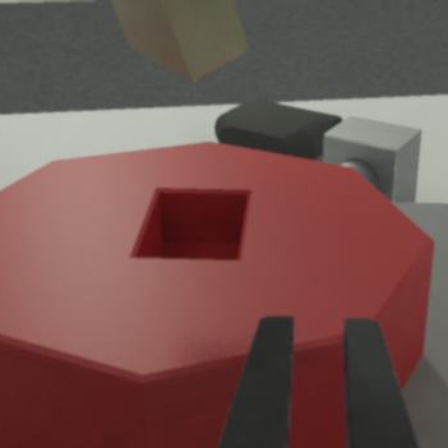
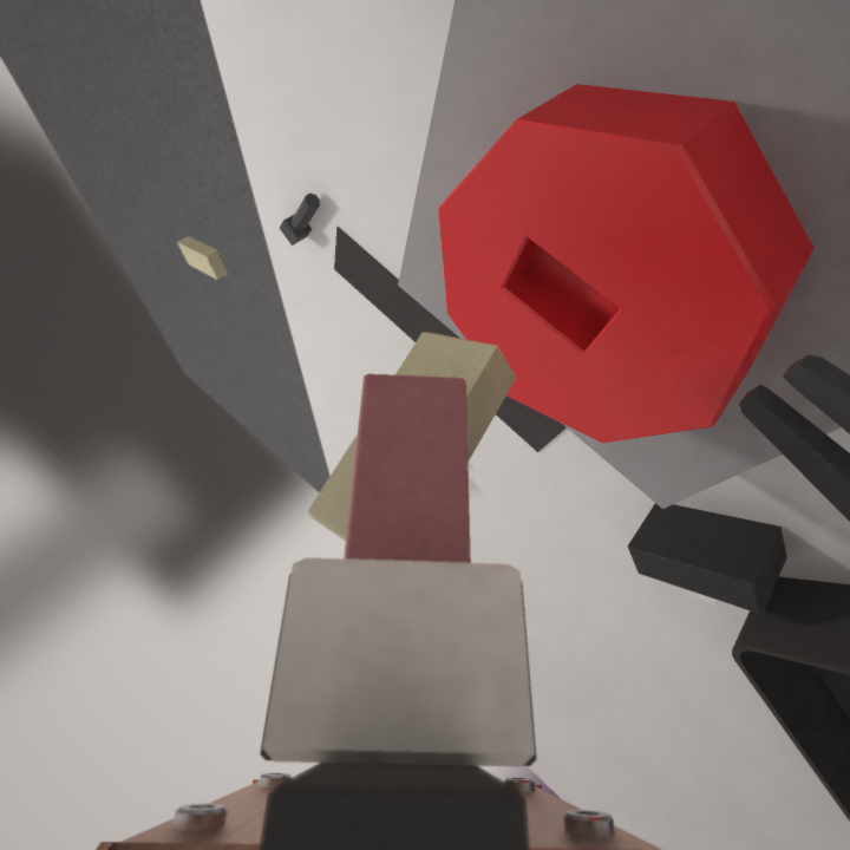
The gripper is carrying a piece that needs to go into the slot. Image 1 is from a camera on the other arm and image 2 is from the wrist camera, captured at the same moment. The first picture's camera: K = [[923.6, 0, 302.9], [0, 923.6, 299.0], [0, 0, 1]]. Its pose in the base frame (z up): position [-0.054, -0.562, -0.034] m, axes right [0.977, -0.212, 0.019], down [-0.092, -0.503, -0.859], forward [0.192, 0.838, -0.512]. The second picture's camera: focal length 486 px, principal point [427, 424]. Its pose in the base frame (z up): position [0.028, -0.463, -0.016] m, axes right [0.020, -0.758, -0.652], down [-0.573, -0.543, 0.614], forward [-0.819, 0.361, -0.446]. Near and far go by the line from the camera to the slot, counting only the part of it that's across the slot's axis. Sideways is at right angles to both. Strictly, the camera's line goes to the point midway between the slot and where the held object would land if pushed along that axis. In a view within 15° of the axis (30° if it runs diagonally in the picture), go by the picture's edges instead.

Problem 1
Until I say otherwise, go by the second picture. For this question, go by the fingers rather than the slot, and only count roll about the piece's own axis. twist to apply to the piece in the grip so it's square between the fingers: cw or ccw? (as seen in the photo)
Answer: cw
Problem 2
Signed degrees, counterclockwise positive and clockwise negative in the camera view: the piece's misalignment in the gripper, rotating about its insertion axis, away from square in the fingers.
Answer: 28°
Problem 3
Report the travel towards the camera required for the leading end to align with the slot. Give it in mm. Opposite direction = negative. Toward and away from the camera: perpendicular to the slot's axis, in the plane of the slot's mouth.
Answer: 1
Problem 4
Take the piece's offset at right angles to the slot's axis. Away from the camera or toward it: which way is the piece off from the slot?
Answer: away
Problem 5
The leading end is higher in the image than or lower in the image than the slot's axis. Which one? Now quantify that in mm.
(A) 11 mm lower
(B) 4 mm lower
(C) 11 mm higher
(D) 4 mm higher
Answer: D
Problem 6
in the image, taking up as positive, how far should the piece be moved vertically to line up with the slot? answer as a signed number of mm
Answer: -4 mm
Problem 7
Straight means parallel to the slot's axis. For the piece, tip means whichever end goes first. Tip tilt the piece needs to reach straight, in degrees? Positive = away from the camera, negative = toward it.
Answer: +13°
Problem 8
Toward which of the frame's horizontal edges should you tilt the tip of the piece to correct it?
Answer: Toward the bottom edge
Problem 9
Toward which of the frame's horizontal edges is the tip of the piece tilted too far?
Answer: Toward the top edge
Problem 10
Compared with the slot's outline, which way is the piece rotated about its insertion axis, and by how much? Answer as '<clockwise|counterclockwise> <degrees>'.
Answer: counterclockwise 37
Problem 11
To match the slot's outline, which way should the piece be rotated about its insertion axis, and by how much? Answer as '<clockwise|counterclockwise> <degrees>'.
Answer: clockwise 37
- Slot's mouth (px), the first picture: [195, 221]
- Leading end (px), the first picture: [189, 51]
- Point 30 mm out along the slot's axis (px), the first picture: [186, 27]
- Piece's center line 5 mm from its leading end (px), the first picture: [177, 20]
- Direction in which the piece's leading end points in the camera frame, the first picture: [0.25, 0.70, 0.66]
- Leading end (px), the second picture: [469, 351]
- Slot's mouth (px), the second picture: [556, 298]
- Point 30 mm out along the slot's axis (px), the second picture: [471, 377]
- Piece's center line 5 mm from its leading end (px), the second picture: [457, 372]
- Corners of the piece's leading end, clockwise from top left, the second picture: [427, 332], [497, 345], [514, 372], [447, 356]
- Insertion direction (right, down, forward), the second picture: [0.65, -0.61, 0.45]
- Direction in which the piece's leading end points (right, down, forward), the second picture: [0.51, -0.83, 0.22]
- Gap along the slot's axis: 26 mm
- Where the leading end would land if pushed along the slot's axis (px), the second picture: [541, 288]
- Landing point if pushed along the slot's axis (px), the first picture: [196, 210]
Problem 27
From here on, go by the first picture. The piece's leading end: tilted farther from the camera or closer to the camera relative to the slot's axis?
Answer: Farther
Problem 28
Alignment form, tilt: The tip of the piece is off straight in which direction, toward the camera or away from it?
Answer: The tip is off straight by 11° away from the camera.
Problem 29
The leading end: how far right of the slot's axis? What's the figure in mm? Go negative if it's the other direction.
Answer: 0
